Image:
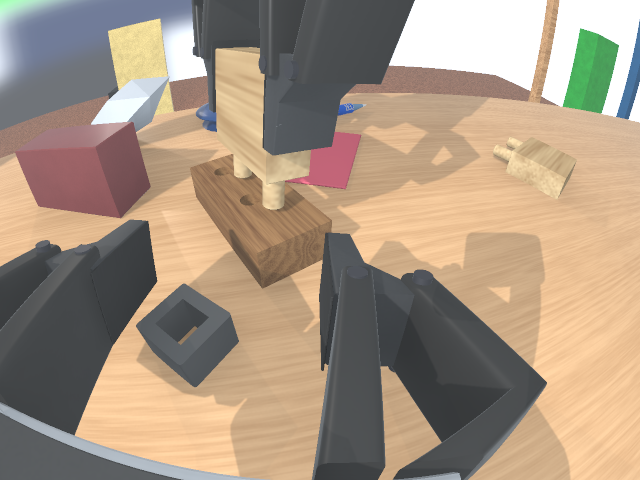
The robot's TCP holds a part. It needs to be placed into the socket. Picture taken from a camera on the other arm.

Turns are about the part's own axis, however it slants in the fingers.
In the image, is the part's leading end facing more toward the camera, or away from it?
away
